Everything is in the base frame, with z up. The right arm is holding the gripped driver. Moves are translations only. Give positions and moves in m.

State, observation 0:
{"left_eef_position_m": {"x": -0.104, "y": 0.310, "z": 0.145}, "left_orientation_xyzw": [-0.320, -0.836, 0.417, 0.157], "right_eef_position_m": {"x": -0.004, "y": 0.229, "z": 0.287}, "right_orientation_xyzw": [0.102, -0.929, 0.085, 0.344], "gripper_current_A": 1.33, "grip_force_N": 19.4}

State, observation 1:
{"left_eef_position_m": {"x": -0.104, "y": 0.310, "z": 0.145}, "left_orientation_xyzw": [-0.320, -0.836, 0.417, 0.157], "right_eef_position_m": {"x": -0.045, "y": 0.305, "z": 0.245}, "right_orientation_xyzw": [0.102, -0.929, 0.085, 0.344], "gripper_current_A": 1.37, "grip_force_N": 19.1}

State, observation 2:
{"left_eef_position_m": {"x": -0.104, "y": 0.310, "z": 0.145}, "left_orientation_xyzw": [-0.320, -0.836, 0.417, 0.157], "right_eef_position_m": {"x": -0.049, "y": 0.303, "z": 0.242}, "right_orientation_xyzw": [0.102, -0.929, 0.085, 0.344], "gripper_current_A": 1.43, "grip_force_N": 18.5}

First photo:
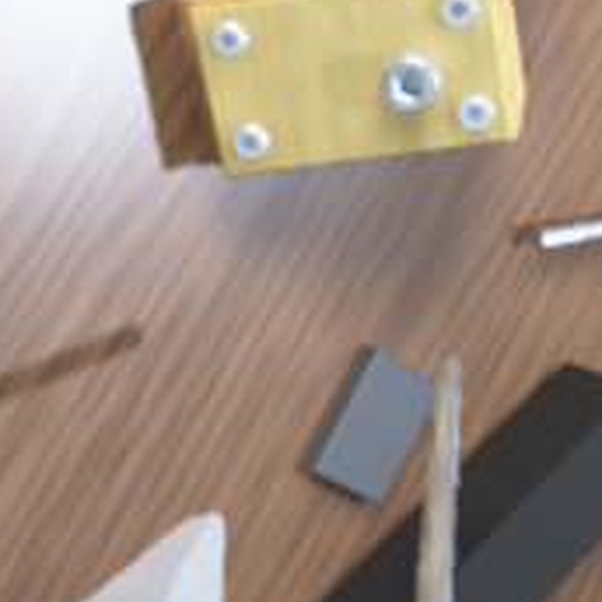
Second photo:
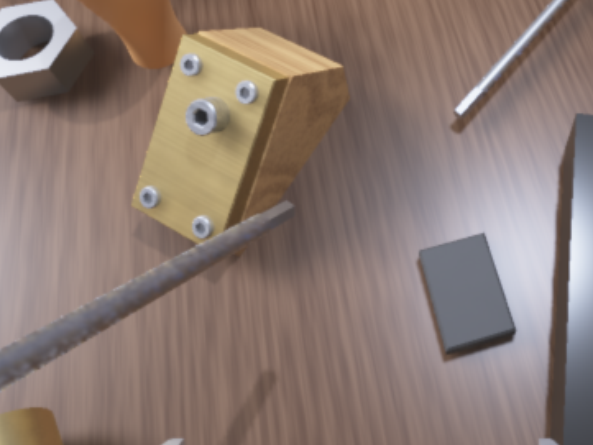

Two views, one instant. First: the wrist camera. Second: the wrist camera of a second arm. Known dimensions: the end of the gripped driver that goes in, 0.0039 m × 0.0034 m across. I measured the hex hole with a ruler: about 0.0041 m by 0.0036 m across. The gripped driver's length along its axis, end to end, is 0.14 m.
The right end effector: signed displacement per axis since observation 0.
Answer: {"x": -0.045, "y": 0.074, "z": -0.045}
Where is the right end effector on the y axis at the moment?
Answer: 0.303 m
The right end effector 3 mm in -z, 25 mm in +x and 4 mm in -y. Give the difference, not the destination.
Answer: {"x": 0.025, "y": -0.004, "z": -0.003}
